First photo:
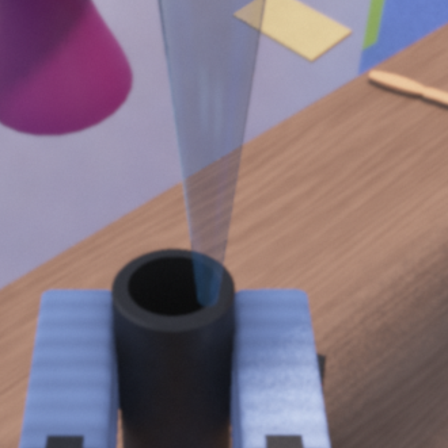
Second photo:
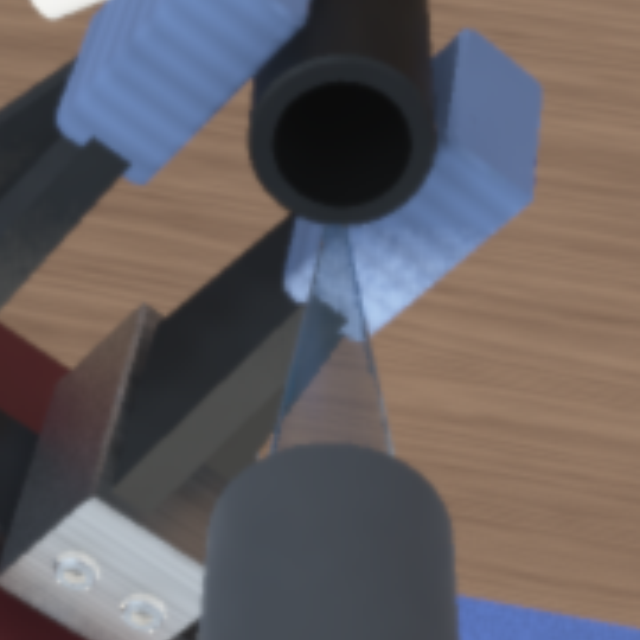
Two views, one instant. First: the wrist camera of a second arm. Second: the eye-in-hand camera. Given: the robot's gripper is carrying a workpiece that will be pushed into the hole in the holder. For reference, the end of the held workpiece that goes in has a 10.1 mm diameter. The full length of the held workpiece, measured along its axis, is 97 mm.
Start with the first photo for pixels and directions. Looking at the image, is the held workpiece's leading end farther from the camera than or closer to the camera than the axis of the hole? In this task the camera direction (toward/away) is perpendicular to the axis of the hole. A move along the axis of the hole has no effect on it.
closer
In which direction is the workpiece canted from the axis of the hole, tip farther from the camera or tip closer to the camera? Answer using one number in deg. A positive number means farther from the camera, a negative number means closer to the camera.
0.0
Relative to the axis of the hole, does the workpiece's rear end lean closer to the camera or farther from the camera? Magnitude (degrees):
0.0 deg
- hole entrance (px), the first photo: (173, 284)
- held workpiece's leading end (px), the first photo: (208, 300)
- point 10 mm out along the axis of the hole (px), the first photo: (171, 216)
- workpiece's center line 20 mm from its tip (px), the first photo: (209, 146)
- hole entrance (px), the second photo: (342, 145)
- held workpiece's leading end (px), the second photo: (335, 235)
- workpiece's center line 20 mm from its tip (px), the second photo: (333, 375)
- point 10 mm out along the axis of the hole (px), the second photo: (341, 208)
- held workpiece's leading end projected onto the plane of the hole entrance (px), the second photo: (336, 221)
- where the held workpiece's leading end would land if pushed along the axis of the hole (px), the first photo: (207, 315)
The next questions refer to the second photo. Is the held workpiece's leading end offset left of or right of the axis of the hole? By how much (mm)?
0 mm
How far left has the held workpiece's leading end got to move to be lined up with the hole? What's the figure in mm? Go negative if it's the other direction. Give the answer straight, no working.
0
